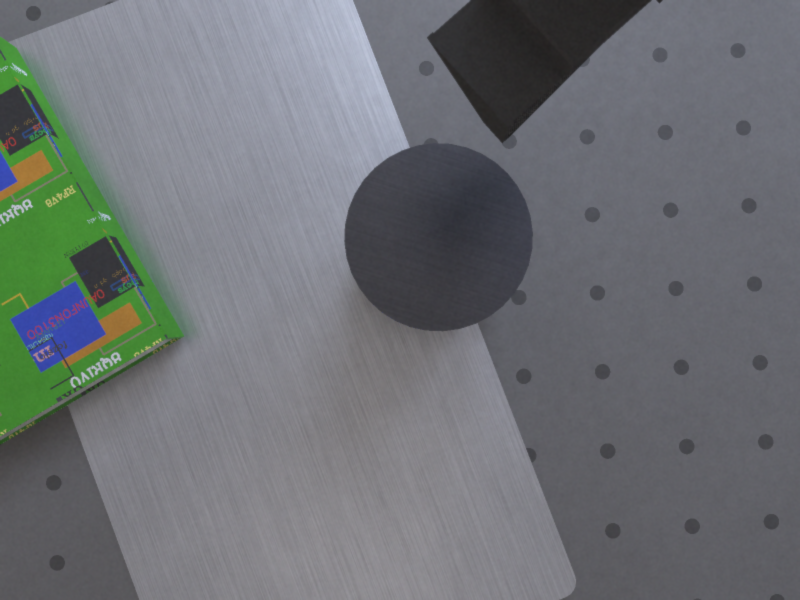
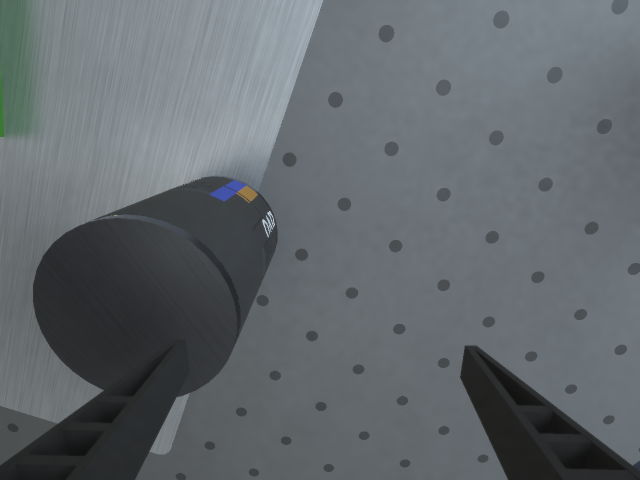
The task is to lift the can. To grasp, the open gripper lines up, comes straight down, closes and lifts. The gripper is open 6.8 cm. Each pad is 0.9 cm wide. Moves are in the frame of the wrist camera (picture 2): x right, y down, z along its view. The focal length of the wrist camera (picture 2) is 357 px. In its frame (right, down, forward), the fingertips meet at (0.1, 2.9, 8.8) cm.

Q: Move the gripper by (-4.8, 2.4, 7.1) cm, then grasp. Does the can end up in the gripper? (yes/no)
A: no

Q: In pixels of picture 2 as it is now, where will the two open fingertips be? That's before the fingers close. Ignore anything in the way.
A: (138, 357) and (289, 360)

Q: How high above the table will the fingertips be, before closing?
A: 8.9 cm
